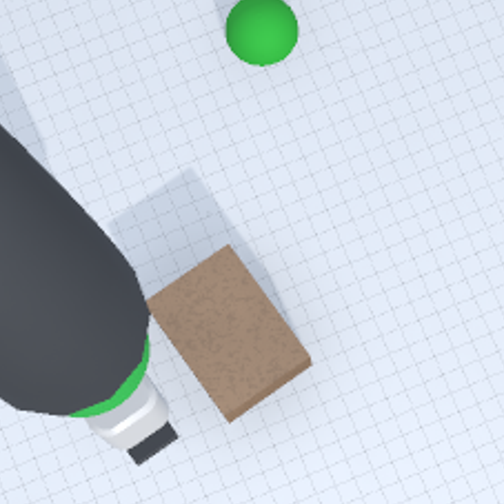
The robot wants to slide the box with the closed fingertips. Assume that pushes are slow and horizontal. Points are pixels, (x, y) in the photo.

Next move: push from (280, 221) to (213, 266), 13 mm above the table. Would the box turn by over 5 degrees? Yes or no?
Yes
